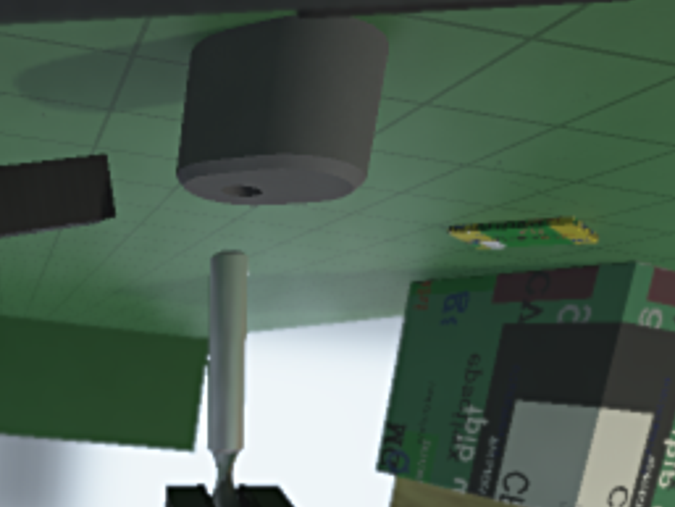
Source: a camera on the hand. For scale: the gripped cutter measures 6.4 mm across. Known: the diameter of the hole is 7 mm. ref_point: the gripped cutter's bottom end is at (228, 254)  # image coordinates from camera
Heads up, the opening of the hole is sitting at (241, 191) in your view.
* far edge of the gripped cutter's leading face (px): (228, 258)
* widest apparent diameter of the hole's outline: 41 px
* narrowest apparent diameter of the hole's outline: 11 px
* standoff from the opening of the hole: 10.4 mm
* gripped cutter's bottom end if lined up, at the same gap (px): (232, 255)
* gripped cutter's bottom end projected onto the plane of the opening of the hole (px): (237, 189)
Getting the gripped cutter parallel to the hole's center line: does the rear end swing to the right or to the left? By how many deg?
left, 7°
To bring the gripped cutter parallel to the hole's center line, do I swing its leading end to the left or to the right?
right
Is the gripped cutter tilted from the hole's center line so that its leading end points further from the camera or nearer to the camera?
further
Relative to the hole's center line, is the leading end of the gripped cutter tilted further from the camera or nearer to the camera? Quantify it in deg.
further, 5°
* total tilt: 9°
